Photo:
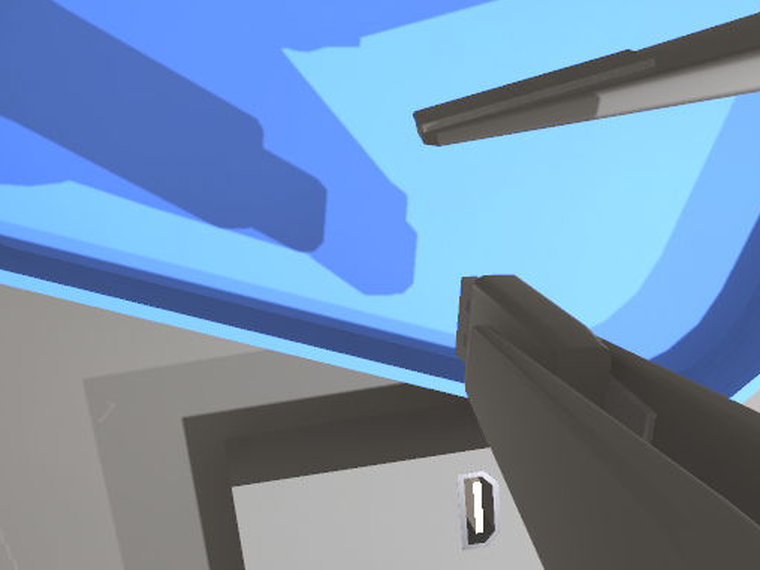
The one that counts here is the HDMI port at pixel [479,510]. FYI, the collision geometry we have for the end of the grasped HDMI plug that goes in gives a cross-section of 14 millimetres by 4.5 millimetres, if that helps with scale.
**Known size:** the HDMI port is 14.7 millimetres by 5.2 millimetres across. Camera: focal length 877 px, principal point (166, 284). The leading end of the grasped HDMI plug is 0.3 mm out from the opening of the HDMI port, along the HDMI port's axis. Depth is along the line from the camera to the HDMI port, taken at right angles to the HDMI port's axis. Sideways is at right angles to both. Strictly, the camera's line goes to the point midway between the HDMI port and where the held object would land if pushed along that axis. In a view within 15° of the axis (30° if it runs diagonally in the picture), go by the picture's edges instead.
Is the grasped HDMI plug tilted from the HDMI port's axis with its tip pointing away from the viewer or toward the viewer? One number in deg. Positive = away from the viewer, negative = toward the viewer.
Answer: 0

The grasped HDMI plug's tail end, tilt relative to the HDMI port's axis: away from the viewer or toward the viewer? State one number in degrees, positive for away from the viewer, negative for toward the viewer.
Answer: 0

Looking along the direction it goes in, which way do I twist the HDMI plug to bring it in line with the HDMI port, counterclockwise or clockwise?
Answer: Twist it 8° counterclockwise.

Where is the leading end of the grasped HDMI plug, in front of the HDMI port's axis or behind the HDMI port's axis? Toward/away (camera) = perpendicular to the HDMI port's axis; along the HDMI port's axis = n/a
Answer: In front

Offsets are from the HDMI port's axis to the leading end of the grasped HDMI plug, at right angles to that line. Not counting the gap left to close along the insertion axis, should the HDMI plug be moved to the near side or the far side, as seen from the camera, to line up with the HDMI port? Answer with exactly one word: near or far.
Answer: far

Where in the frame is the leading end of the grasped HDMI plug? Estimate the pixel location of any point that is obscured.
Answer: (470, 314)

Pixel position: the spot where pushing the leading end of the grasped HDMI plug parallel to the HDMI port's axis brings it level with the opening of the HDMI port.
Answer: (469, 313)
